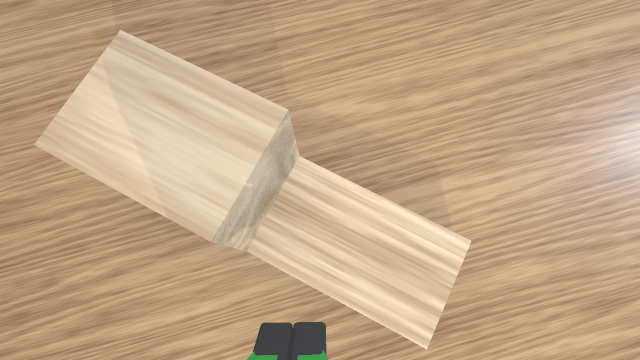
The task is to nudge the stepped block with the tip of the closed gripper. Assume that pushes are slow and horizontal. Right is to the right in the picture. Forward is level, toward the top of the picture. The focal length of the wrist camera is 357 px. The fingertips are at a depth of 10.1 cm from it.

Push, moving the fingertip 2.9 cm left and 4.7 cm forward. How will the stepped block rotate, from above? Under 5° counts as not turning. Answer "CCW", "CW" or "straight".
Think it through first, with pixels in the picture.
The push goes from (293, 337) to (204, 178).
In the picture, it goes mostly up.
The center of mass is at (242, 183). Projected to the push's height, it's at (225, 165).
The push's line passes left of the center of mass.
Pushing up, left of the center of mass, turns it clockwise.
Answer: CW

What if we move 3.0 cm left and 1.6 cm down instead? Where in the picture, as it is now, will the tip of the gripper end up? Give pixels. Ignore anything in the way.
(207, 328)
